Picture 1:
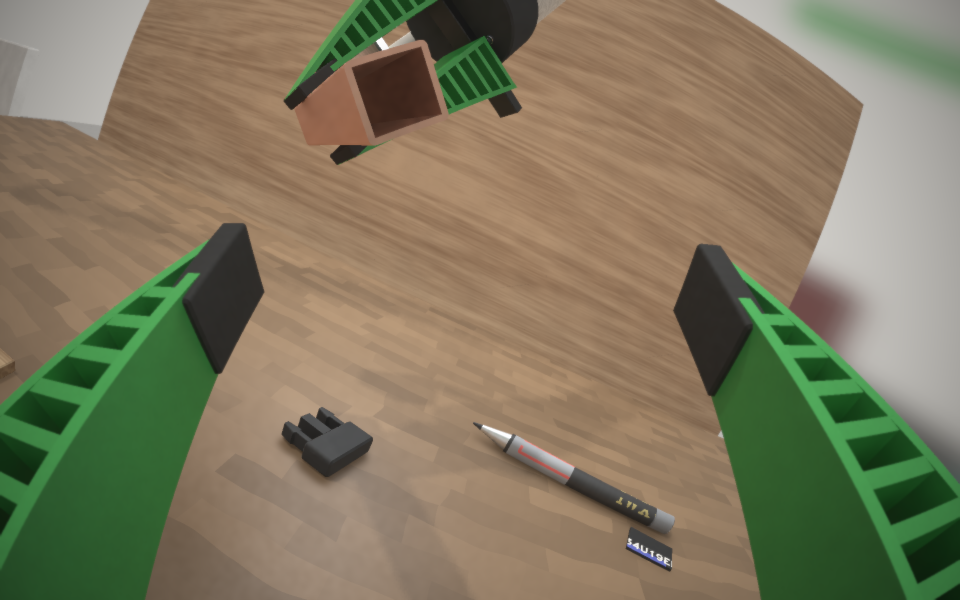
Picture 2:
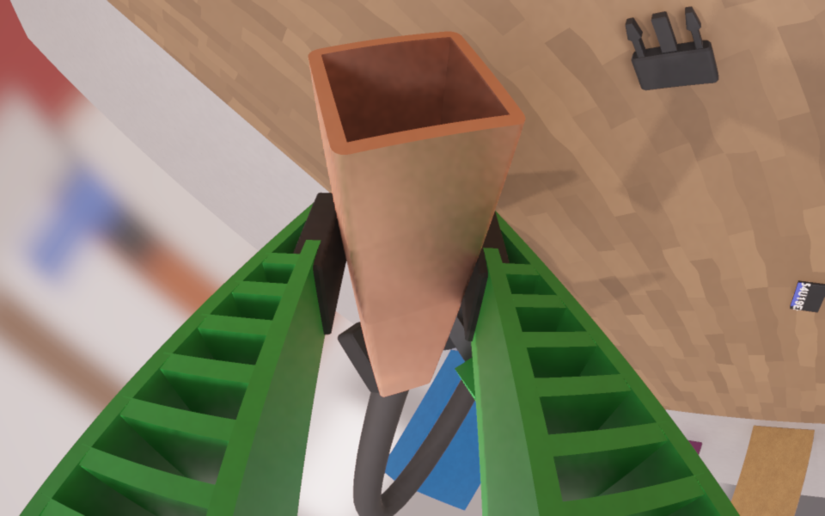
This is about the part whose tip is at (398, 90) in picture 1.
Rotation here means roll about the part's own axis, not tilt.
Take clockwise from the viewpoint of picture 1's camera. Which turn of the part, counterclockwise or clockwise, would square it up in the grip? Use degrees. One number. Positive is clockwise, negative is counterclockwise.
-19
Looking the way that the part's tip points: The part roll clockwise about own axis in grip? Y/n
No
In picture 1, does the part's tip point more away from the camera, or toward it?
Toward
